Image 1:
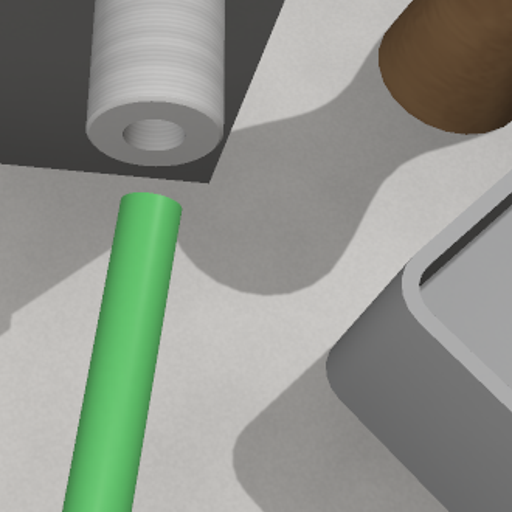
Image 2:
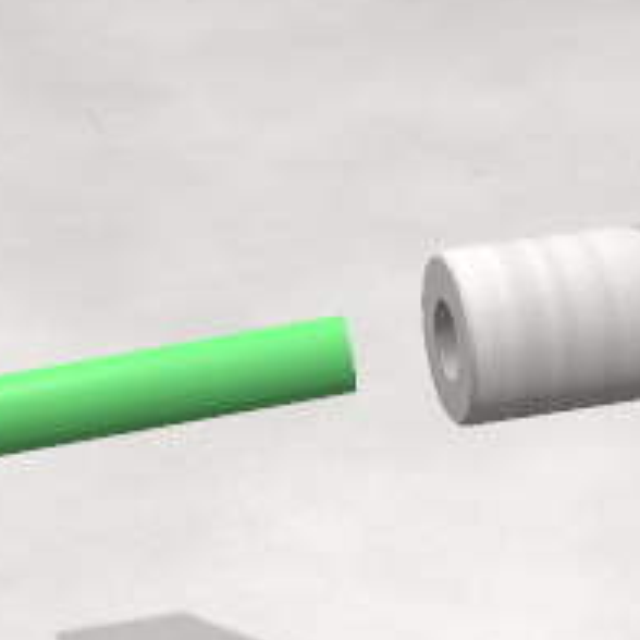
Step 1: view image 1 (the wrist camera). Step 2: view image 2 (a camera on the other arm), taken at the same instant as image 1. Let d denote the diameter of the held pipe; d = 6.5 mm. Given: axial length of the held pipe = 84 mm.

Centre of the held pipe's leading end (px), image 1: (151, 204)
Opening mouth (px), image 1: (154, 135)
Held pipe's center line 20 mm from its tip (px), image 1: (118, 388)
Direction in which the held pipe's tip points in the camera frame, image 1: [0.21, -0.92, 0.34]
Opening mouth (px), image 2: (446, 339)
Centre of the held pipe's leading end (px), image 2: (348, 353)
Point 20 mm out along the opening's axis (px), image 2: (213, 373)
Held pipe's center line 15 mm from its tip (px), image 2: (170, 385)
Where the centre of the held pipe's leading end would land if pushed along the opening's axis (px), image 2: (446, 339)
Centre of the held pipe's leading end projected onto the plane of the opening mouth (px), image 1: (154, 135)

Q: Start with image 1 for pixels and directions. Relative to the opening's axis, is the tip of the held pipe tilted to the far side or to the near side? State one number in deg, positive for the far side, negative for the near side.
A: -5

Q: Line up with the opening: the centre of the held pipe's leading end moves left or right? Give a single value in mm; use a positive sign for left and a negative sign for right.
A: 0.0

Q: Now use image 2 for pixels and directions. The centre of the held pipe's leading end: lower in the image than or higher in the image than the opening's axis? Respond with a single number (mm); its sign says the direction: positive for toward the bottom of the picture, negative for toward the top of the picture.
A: 0.0

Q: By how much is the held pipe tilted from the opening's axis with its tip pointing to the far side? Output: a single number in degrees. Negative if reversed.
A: -8

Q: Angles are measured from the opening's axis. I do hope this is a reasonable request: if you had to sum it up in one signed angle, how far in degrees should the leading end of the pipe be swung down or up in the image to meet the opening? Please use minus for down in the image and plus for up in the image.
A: -2°
